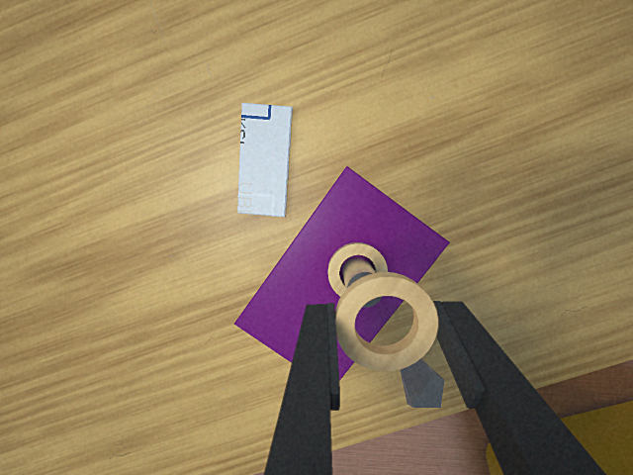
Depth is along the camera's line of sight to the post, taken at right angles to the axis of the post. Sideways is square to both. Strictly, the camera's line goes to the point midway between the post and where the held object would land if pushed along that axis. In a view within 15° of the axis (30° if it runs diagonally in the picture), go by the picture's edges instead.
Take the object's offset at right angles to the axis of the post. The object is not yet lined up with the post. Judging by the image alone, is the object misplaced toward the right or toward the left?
Toward the right
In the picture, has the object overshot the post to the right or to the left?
It has overshot to the right.
